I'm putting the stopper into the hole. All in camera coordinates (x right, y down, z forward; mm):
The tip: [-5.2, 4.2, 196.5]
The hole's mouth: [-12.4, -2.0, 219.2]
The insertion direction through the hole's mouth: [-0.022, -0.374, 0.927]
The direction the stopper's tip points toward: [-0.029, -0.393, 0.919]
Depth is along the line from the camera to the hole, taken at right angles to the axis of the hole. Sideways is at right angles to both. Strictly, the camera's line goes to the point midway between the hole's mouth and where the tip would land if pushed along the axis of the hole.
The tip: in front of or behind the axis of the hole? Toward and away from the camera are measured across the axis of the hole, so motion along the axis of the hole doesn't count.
In front
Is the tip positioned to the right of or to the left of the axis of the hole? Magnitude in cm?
Right, 0.65 cm
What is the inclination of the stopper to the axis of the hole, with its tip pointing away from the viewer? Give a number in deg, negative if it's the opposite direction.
-1
